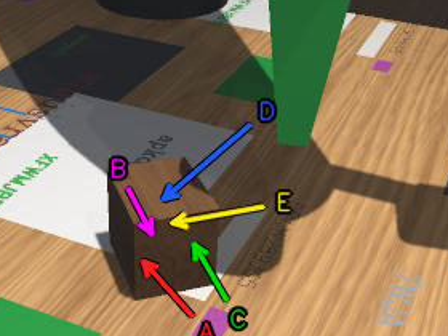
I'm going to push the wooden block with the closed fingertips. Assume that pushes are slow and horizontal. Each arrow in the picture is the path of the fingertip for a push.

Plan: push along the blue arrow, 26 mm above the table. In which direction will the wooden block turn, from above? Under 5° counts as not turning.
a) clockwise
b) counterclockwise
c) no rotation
b
